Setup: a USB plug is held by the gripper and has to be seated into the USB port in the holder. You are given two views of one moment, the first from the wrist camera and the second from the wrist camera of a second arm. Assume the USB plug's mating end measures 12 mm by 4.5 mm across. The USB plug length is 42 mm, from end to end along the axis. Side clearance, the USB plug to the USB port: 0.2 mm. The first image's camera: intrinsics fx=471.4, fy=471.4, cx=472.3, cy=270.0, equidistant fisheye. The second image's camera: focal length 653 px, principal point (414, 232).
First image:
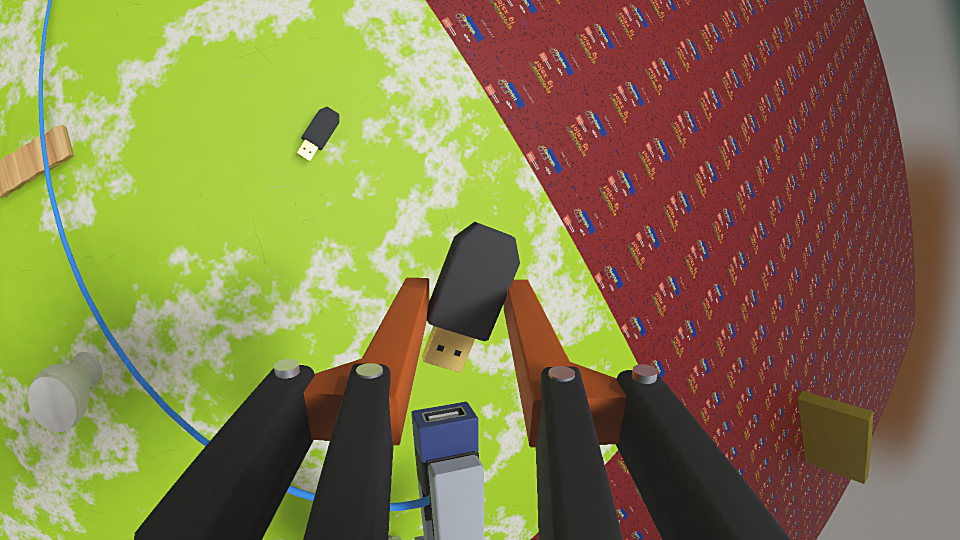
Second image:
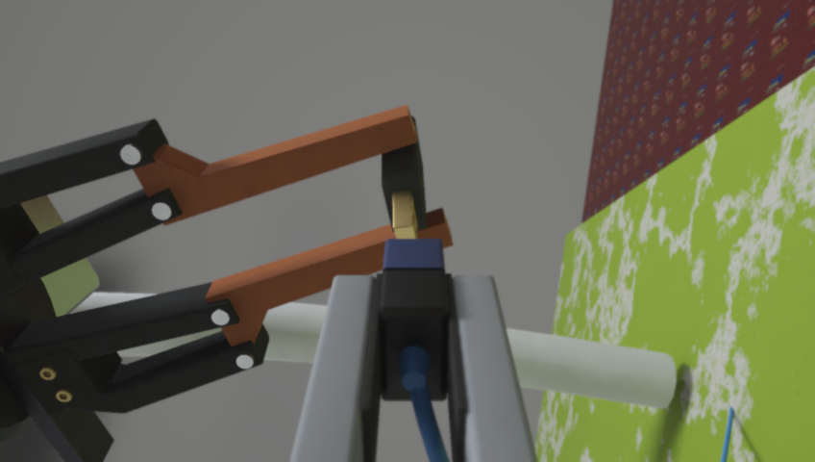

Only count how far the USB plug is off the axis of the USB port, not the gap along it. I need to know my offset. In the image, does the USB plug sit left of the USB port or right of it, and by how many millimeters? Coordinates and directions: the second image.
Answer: Left of it, 2 mm
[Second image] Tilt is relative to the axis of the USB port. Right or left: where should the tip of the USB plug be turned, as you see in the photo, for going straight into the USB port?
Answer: left
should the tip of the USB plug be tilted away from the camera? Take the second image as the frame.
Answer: no
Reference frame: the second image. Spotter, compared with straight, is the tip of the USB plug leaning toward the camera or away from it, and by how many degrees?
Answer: Away from the camera, 23°
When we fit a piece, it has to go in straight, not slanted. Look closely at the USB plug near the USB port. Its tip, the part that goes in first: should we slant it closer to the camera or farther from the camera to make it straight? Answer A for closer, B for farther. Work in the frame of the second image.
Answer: A
